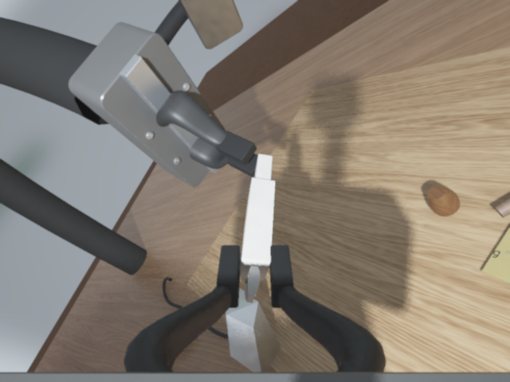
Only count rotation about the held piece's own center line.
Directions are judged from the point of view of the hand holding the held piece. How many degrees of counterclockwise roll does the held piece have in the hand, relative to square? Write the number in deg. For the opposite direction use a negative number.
-7.9
